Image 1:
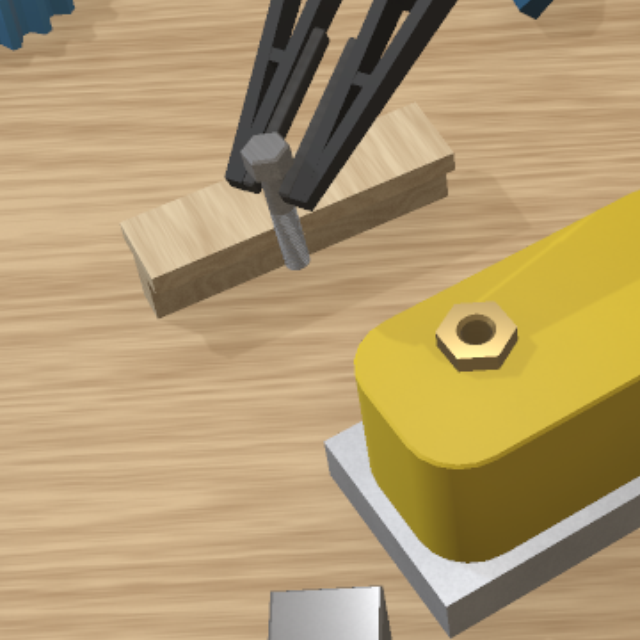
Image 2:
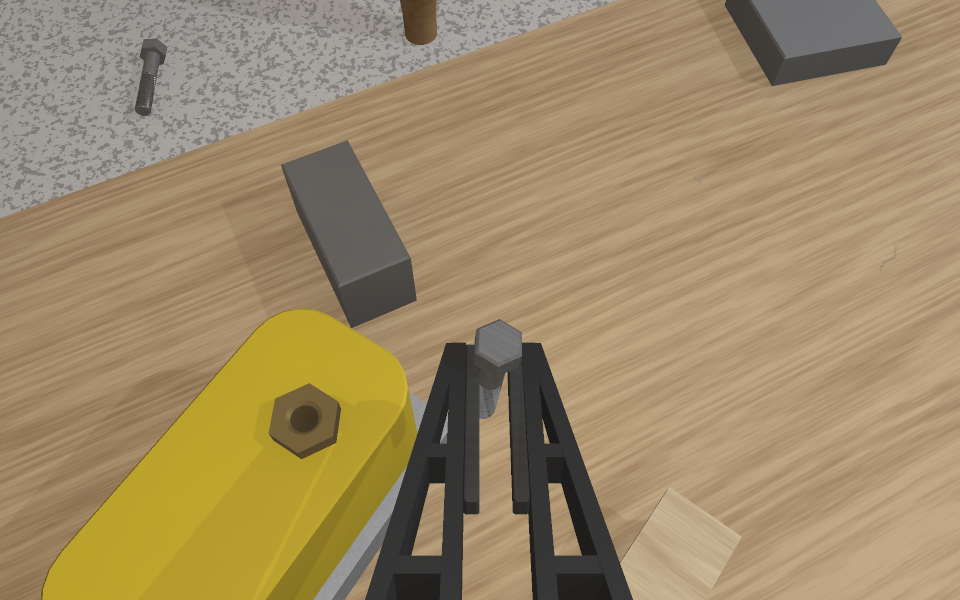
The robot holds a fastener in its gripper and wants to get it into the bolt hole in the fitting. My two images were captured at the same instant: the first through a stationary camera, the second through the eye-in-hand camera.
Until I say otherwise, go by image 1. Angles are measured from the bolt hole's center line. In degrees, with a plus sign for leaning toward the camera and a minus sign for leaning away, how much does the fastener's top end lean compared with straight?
-2.6°

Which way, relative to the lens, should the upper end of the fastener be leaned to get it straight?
Toward the lens

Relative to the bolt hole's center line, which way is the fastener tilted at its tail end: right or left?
Left

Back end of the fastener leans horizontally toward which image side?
Left

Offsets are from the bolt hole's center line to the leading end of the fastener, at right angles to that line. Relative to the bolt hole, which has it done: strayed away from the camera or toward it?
away

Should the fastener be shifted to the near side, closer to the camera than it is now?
Yes

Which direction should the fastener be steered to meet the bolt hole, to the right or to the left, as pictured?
It should be steered to the right.

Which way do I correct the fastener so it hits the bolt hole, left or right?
right
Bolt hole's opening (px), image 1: (476, 329)
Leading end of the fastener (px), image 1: (297, 261)
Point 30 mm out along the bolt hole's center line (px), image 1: (466, 220)
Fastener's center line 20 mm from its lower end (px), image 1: (276, 186)
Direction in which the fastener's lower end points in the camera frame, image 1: [0.13, 0.69, 0.72]
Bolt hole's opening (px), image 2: (303, 417)
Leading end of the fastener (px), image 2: (483, 407)
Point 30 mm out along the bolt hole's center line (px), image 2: (269, 354)
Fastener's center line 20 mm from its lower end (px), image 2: (493, 366)
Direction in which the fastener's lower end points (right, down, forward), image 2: [-0.09, 0.49, 0.87]
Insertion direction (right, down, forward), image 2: [0.00, 0.49, 0.87]
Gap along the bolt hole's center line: 3.9 mm
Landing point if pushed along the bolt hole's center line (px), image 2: (483, 414)
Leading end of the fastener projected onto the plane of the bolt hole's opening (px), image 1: (300, 275)

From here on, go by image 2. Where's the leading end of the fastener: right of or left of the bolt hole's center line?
Right

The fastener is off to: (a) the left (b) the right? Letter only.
b
